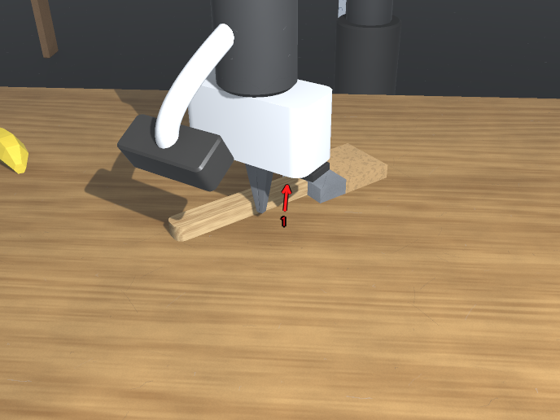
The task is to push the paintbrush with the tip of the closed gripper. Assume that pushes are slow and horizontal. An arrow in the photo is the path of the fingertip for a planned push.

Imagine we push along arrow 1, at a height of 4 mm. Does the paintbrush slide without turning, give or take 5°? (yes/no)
no
